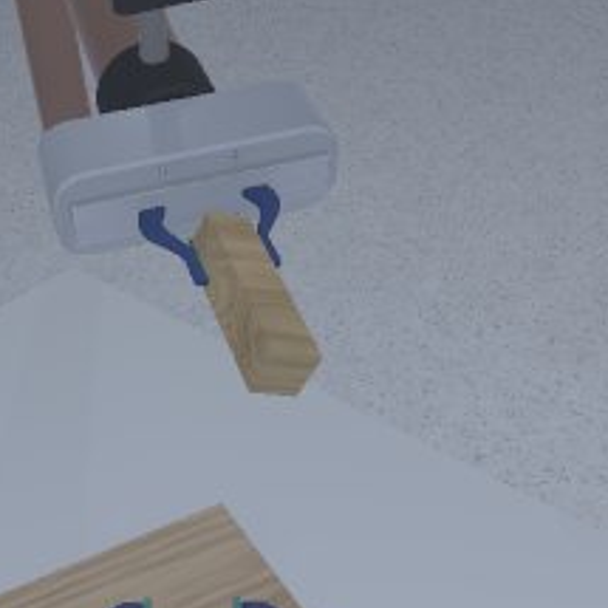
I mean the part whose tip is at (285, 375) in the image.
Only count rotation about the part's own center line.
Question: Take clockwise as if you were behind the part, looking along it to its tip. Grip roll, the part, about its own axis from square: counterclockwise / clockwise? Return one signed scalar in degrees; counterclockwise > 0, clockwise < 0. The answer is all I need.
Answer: 27

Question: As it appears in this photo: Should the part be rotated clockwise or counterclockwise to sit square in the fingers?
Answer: Counterclockwise

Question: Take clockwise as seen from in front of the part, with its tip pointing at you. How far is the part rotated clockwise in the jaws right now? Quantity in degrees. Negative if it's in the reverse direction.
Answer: 27
